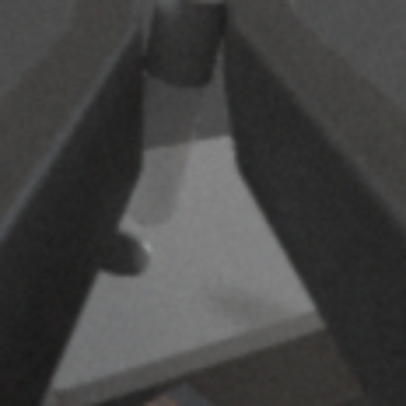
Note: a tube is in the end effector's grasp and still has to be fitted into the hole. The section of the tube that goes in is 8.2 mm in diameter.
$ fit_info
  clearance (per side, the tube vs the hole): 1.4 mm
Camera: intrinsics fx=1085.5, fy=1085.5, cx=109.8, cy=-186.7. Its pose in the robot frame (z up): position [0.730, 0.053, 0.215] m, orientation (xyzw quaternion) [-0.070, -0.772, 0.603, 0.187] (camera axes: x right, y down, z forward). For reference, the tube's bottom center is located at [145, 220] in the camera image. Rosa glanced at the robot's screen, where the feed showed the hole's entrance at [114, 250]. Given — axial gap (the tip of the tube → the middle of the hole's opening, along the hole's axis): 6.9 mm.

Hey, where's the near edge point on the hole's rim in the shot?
[109, 272]
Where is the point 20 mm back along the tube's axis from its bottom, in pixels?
[173, 92]
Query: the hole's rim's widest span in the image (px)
75 px
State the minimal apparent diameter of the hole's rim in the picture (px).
43 px
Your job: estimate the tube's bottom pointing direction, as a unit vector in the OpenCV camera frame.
[-0.18, 0.96, 0.19]
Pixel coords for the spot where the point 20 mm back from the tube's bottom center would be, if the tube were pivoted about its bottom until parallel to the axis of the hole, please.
[176, 93]
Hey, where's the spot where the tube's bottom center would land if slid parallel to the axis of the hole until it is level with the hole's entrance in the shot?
[135, 263]
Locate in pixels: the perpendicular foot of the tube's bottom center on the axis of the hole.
[124, 208]
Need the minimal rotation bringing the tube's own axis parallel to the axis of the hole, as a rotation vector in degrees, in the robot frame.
[-1, -1, 0]
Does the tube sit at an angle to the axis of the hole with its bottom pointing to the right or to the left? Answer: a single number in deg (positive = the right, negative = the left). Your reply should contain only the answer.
1.4
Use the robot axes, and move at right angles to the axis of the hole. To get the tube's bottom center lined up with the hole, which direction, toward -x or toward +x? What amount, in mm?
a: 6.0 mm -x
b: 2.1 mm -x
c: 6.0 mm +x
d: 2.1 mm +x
d
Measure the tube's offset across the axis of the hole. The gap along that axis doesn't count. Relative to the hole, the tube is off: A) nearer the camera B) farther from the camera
A
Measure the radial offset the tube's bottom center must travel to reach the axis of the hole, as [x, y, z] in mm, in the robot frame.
[2.1, -3.0, 0.0]
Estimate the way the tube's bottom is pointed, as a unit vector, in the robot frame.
[-0.02, 0.02, -1.00]
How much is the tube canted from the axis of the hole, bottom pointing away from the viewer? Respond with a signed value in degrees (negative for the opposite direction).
-0.6
